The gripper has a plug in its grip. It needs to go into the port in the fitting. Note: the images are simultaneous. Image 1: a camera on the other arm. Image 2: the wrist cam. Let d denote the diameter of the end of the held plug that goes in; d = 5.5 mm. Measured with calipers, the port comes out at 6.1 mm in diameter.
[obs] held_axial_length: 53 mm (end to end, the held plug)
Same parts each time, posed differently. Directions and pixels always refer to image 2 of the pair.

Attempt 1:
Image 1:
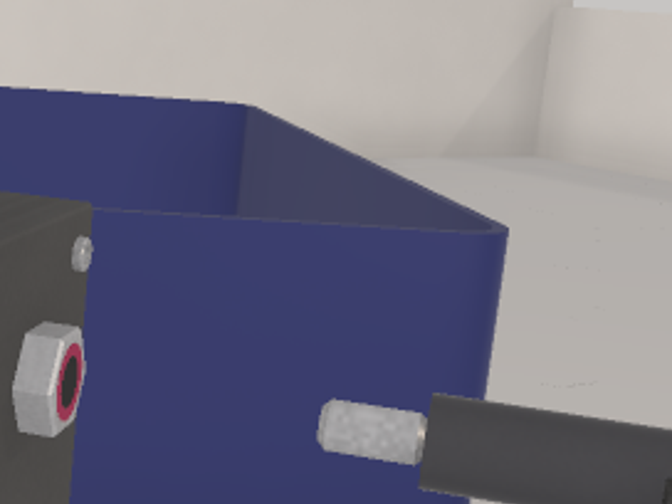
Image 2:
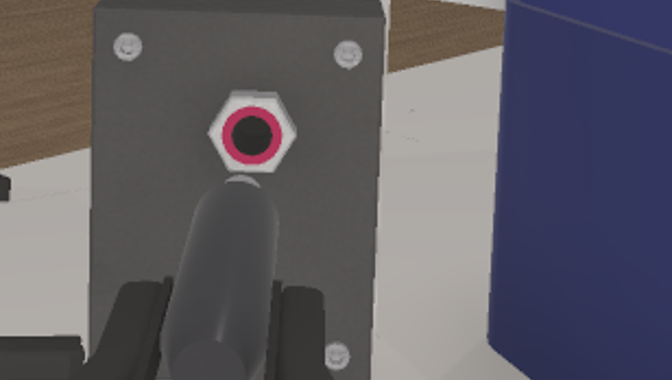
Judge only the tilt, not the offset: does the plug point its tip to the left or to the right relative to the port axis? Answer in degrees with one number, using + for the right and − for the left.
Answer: 0.0
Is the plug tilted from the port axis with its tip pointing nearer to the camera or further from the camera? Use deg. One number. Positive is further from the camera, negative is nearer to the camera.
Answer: 0.0
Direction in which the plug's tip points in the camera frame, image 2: [0.00, -0.13, 0.99]
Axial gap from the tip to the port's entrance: 28.3 mm

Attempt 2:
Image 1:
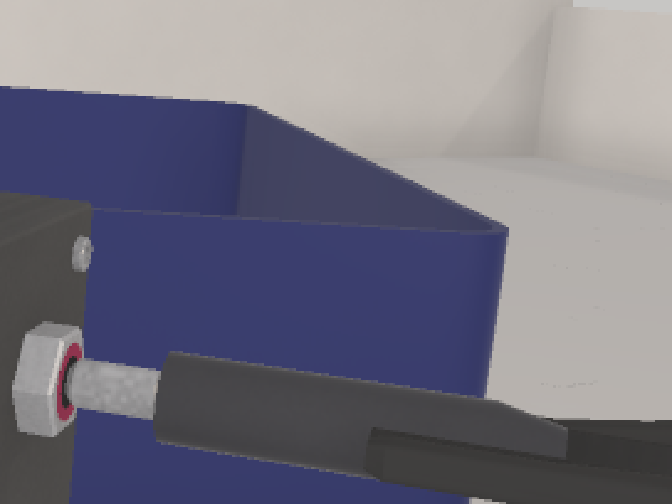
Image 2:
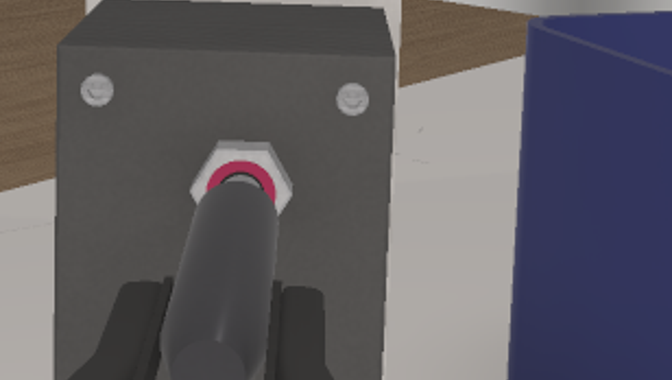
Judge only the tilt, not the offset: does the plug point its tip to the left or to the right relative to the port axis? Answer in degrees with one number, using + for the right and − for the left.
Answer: -0.3
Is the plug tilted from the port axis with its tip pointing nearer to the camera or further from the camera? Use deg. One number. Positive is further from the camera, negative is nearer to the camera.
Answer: +0.1
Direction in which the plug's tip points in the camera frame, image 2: [0.00, -0.13, 0.99]
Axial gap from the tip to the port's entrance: 0.2 mm

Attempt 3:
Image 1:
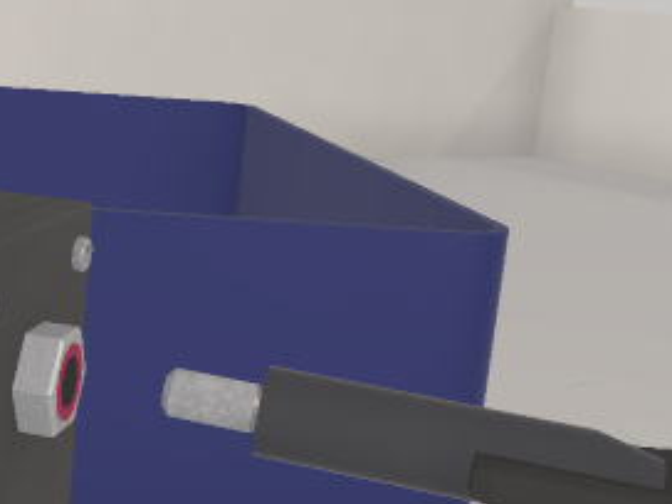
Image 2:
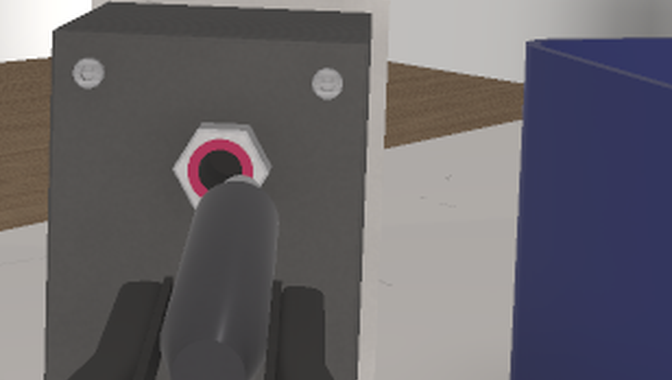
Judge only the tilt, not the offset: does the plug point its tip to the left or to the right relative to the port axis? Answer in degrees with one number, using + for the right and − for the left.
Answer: -2.9
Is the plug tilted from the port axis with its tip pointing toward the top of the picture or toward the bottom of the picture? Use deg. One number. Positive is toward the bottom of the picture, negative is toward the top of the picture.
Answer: -3.4
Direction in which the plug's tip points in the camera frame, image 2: [0.00, -0.13, 0.99]
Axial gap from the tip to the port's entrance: 10.2 mm

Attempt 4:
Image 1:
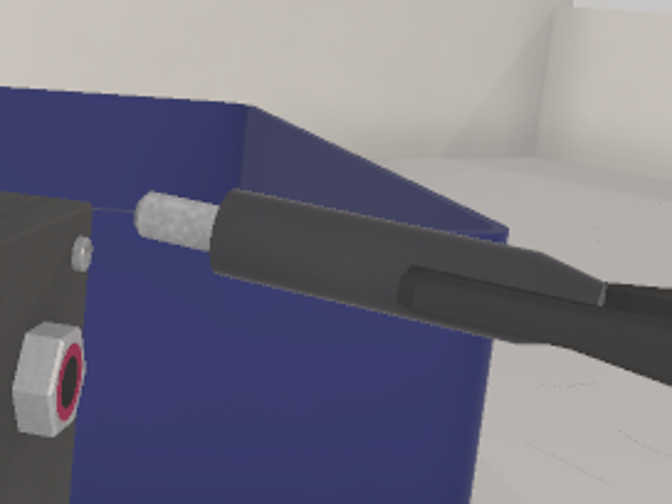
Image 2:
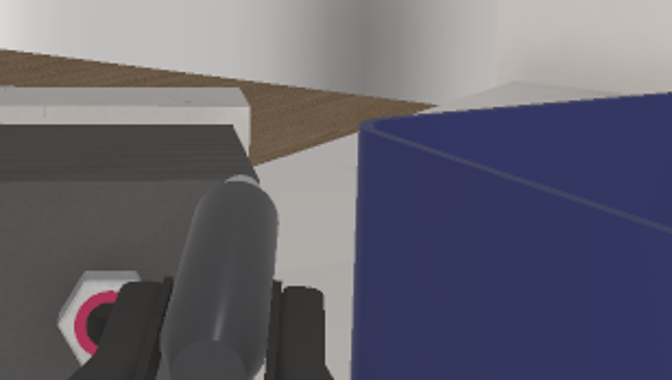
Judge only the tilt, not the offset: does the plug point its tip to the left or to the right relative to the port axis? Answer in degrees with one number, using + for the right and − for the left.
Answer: +9.4
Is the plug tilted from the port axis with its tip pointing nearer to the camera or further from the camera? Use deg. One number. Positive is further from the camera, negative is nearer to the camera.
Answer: -1.8
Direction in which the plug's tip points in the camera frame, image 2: [0.00, -0.13, 0.99]
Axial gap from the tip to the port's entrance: 2.4 mm

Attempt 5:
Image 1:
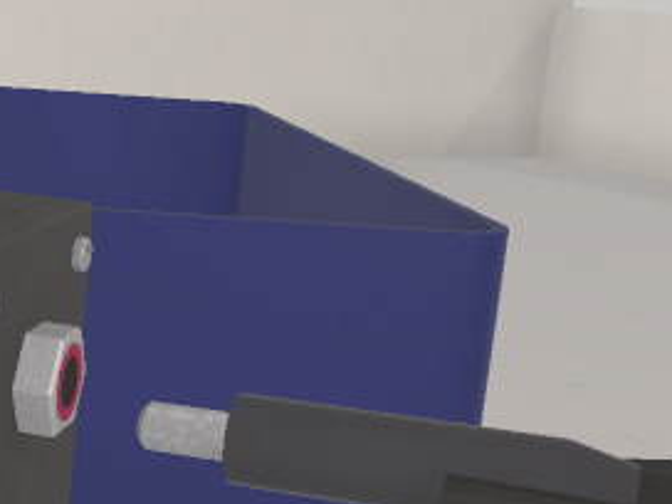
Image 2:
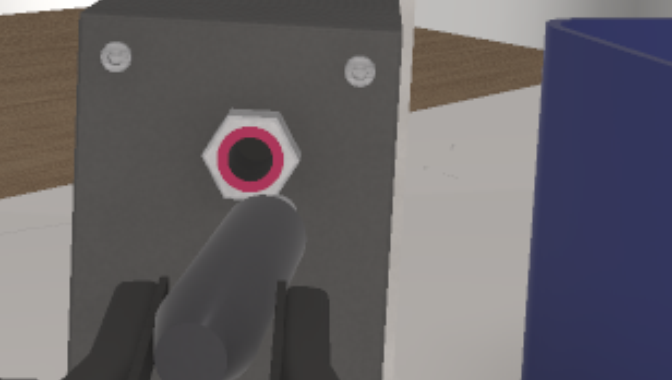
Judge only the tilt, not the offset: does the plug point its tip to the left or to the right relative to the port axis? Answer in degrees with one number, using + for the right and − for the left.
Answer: +4.8
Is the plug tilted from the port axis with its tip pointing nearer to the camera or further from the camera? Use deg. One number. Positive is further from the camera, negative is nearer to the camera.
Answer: +1.4
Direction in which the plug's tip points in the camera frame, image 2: [0.11, -0.05, 0.99]
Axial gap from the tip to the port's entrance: 7.8 mm
